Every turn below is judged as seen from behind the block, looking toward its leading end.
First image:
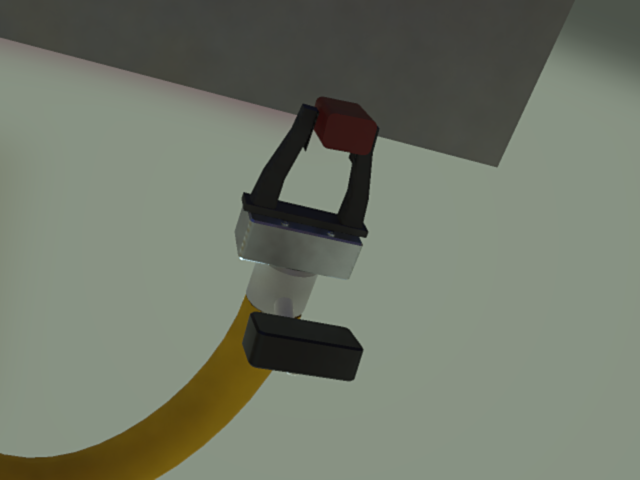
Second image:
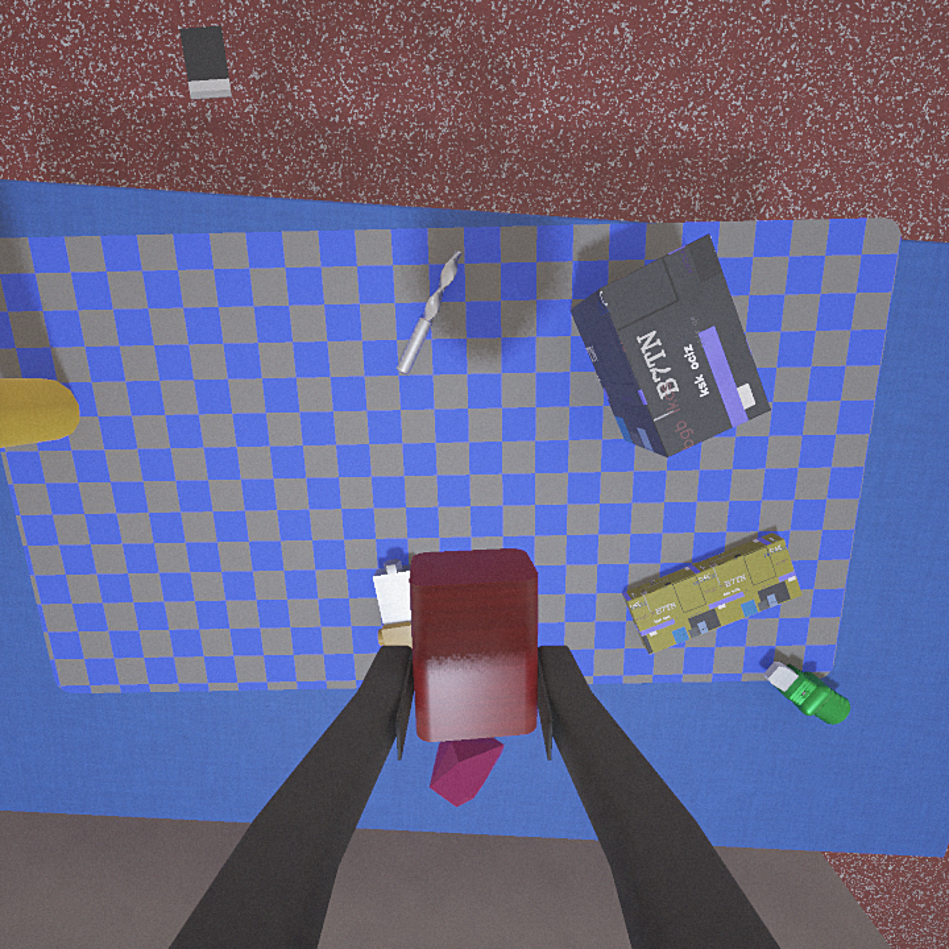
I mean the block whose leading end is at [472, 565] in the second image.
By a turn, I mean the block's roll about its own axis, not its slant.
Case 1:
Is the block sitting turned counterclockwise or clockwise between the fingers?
clockwise
